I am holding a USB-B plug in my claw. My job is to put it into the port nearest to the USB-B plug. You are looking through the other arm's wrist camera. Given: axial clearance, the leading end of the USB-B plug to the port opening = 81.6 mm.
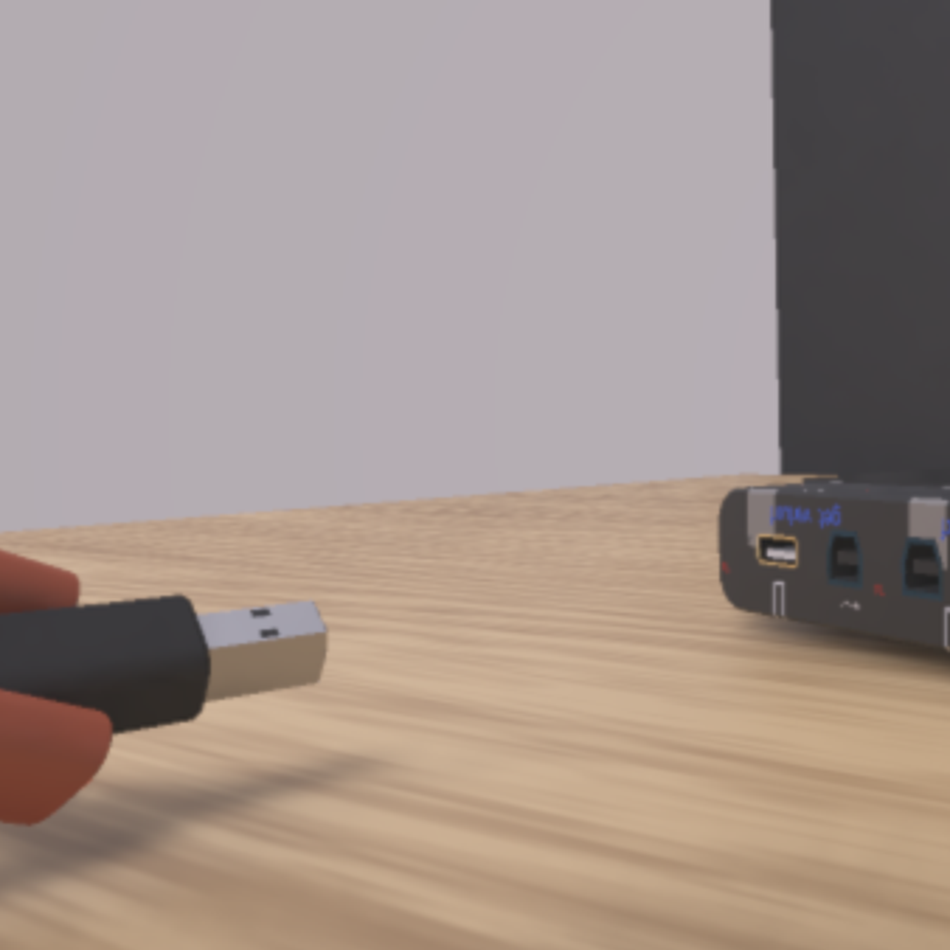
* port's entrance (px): (844, 558)
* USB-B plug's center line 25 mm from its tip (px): (37, 678)
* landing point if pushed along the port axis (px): (870, 562)
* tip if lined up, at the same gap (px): (298, 629)
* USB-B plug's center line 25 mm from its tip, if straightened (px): (35, 676)
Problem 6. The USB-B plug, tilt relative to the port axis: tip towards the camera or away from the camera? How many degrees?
away, 3°
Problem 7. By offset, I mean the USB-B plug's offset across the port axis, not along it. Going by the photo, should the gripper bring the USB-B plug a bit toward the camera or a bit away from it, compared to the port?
A bit away from the camera, 7.4 mm.
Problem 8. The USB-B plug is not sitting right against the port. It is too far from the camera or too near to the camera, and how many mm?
Too near to the camera, by 7.4 mm.
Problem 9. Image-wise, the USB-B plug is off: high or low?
Low
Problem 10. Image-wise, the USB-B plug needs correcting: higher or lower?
Higher
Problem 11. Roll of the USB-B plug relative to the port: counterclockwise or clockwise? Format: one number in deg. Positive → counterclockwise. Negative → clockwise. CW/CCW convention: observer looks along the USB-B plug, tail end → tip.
-36
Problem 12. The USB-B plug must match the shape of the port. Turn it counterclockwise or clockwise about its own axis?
counterclockwise
